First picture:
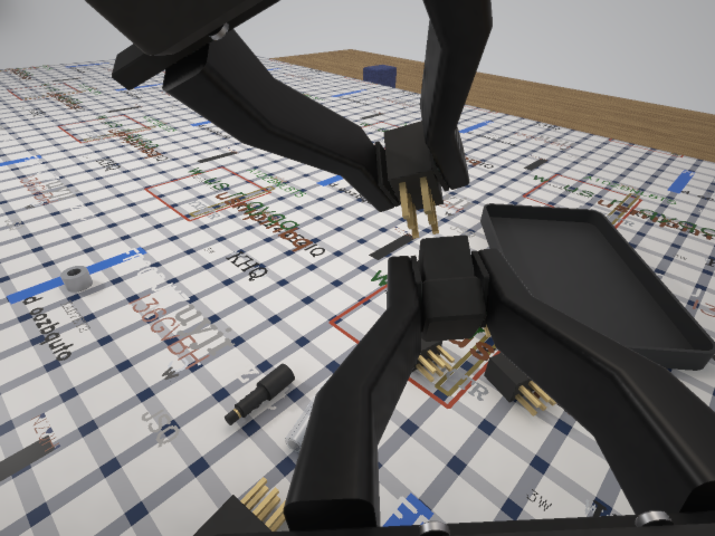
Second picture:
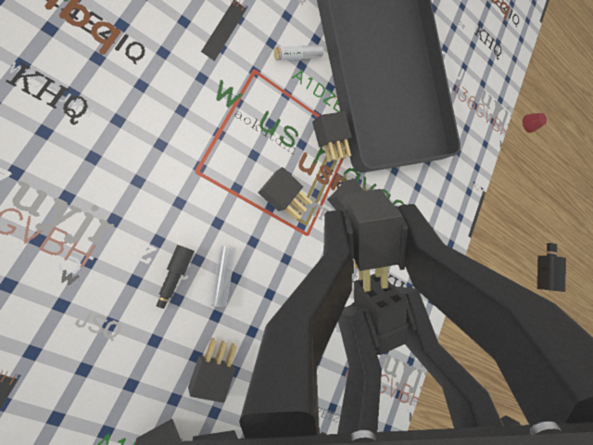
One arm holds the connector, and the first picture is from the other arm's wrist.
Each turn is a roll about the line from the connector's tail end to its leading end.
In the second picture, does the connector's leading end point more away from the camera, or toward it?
Away
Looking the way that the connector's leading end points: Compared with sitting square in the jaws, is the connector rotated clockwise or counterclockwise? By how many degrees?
Counterclockwise, 8 deg
